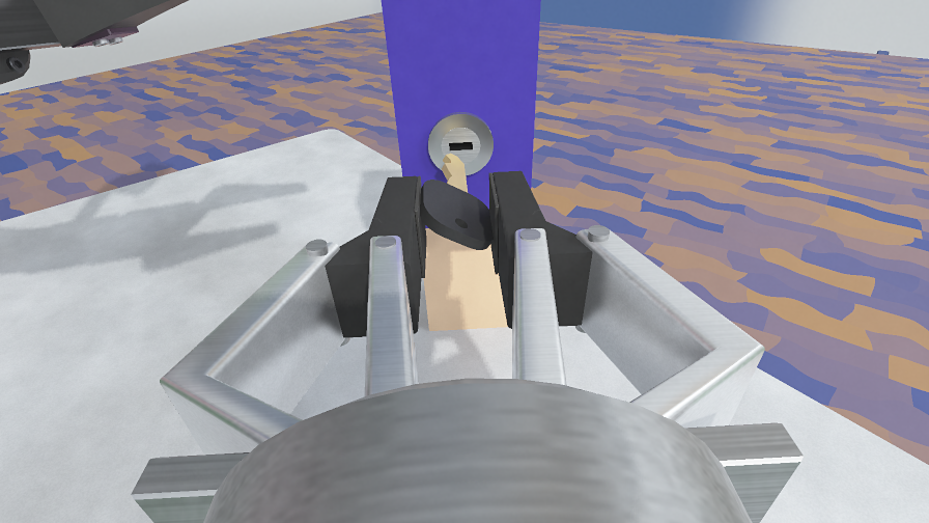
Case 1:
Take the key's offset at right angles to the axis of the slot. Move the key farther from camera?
No
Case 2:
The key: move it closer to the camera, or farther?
Closer
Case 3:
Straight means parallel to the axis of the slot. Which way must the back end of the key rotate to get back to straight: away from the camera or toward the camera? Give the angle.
Toward the camera, 3.3°
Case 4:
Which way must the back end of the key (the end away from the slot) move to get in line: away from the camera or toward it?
Toward it
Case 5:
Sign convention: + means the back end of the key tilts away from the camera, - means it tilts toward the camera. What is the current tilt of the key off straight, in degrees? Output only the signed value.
+3.3
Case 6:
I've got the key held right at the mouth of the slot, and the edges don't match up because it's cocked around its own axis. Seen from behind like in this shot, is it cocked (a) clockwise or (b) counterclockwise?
a
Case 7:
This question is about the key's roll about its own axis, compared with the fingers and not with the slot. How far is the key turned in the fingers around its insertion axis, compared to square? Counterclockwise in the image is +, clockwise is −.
-31.4°
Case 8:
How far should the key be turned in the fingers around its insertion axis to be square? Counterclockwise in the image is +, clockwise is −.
31.4°
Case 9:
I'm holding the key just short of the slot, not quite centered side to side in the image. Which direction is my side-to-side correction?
Rightward.
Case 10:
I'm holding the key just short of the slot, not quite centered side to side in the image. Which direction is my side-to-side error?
Leftward.
